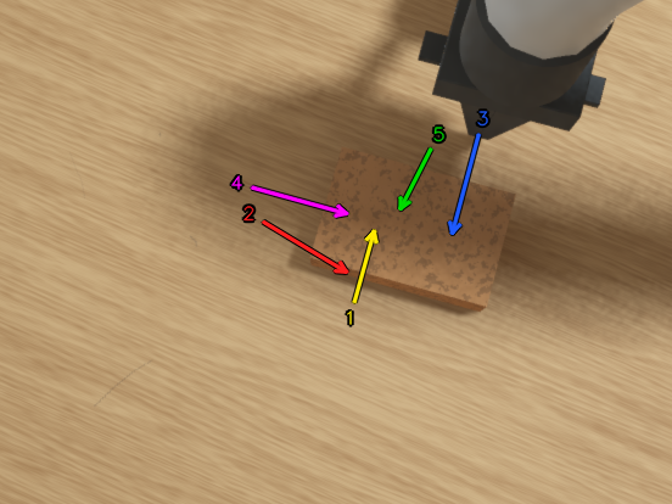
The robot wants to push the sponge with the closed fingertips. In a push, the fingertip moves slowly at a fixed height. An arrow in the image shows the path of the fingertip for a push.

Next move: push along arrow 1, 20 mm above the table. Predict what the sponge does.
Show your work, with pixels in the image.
The push goes from (354, 301) to (374, 231).
In the image, it goes mostly up.
The center of mass is at (411, 230).
The push's line passes left of the center of mass.
Pushing up, left of the center of mass, turns it clockwise.
Answer: It slides, and turns clockwise by about 15° (seen from above).
